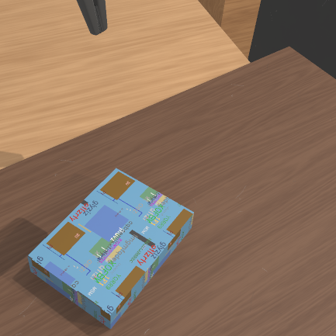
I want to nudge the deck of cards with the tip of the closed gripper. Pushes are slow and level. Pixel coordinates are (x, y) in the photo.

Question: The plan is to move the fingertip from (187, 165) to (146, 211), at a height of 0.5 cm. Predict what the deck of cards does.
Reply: It slides along with almost no turn.
